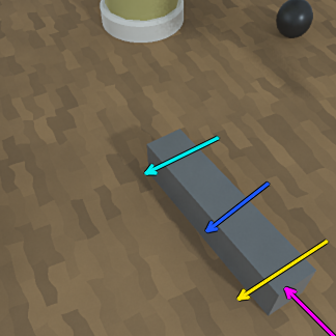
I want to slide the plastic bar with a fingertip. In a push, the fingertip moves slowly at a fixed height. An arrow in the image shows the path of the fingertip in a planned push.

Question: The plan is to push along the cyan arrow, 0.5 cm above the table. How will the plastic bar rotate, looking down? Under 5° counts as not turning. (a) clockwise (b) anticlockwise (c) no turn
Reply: b
